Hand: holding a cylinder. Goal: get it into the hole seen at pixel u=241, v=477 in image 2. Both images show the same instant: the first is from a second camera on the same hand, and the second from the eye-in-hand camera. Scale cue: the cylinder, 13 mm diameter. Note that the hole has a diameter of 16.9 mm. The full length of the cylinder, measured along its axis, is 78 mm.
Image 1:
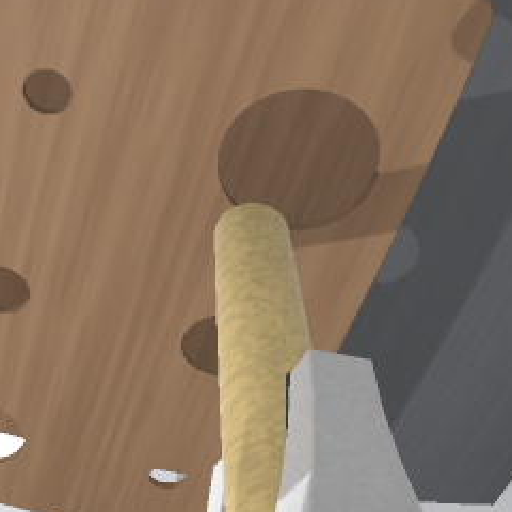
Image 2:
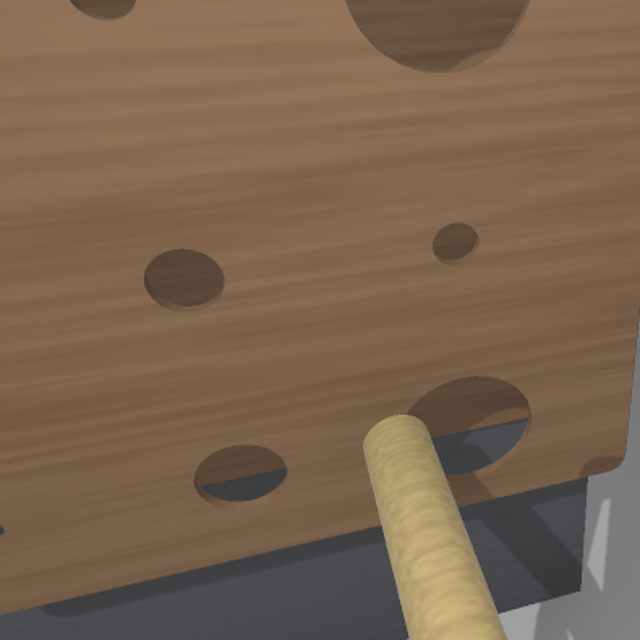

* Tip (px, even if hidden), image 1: x=251, y=231
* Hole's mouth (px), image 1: x=224, y=346
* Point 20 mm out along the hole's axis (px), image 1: x=228, y=418
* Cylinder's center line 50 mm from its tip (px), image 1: x=272, y=417
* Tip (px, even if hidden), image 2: x=394, y=436
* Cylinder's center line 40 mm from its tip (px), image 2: x=449, y=610
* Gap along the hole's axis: 1.8 mm
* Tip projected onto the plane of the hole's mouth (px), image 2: x=393, y=430
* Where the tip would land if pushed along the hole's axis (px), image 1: x=250, y=225
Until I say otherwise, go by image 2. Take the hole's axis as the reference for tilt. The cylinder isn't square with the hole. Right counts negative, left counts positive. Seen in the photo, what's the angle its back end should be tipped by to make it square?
5°
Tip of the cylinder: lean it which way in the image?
Right
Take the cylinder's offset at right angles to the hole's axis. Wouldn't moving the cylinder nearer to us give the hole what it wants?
No
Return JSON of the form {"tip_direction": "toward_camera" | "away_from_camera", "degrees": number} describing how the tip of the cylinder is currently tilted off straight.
{"tip_direction": "away_from_camera", "degrees": 2}
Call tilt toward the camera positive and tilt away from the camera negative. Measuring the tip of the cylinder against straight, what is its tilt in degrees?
-2°
